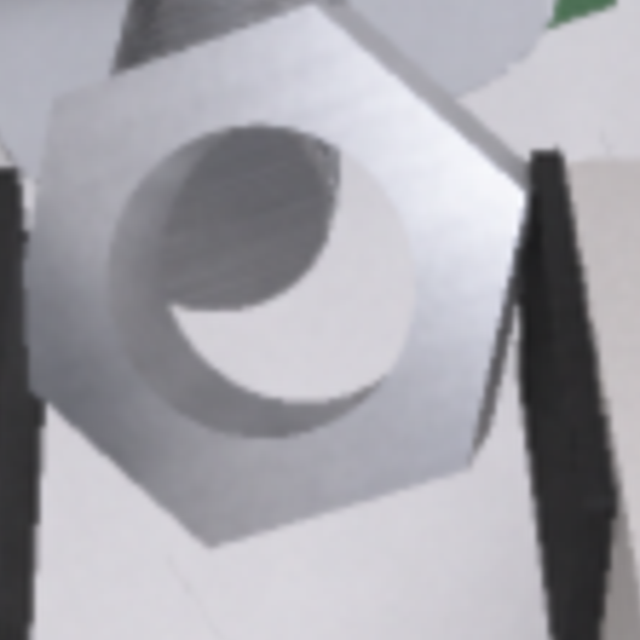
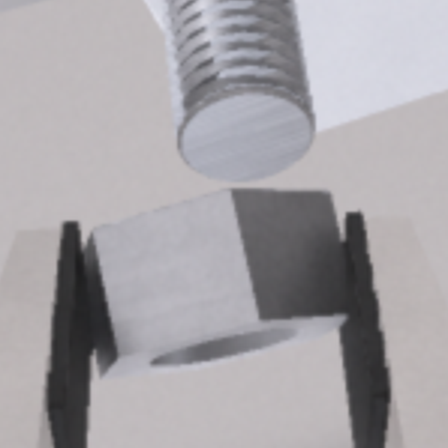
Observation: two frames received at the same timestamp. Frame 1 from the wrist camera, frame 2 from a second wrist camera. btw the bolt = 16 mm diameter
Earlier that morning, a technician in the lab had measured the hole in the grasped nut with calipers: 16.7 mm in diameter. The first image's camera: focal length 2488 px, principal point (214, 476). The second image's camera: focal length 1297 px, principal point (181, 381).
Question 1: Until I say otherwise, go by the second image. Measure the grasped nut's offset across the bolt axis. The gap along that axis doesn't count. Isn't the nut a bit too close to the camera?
No

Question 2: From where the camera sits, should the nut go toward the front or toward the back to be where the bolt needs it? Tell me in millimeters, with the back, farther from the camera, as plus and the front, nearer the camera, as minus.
-2 mm

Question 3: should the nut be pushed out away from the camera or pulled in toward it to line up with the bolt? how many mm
pulled in toward the camera, 2 mm

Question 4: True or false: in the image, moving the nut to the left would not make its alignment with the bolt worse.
False

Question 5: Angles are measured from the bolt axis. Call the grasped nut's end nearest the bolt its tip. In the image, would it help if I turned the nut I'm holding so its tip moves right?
Yes

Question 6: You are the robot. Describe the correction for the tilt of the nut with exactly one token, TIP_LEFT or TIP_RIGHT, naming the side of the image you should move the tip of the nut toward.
TIP_RIGHT

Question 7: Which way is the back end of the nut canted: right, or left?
It's canted right.

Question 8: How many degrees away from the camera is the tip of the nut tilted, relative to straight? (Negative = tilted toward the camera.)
-25°
